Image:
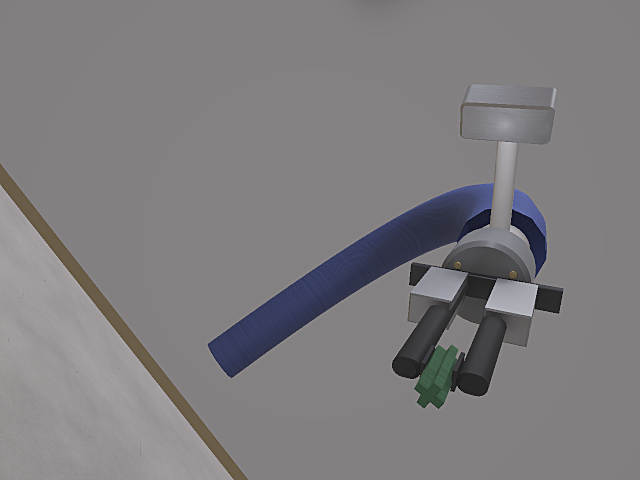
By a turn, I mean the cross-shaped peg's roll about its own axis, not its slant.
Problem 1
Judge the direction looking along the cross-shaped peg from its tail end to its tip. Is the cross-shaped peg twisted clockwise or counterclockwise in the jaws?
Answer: counterclockwise

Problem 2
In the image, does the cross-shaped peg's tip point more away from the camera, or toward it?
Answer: toward

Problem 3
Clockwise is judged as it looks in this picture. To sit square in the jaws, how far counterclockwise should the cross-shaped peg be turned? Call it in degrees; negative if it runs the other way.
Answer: 29.7

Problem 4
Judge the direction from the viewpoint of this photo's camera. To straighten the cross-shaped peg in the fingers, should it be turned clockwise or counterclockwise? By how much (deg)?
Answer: counterclockwise, 29.7 degrees
